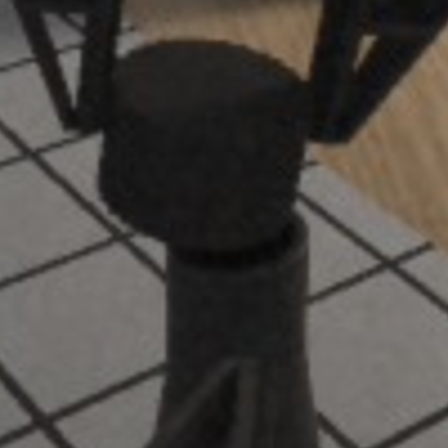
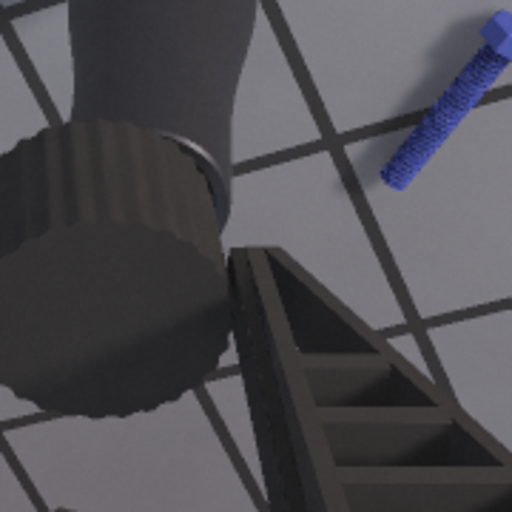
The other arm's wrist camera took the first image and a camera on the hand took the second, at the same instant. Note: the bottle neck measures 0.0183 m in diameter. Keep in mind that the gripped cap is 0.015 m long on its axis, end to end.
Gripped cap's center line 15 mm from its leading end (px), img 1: (213, 88)
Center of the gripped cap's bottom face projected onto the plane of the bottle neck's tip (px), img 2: (96, 185)
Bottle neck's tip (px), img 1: (237, 230)
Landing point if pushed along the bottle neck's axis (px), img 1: (196, 227)
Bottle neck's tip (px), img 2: (143, 201)
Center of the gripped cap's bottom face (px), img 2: (92, 217)
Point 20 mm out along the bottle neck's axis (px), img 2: (131, 333)

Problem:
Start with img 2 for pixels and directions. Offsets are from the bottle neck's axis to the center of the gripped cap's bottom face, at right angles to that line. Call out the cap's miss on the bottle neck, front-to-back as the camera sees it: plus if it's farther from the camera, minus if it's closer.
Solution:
-1 mm
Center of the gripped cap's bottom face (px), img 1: (195, 192)
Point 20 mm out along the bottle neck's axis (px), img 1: (238, 93)
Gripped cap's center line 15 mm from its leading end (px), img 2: (102, 320)
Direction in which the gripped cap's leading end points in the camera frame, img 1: [-0.18, 0.88, 0.43]

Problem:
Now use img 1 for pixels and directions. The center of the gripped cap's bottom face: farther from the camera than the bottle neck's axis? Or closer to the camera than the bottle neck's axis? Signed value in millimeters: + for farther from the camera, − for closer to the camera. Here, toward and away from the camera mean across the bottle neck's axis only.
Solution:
+1

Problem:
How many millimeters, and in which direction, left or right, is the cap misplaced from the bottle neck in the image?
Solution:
5 mm, left
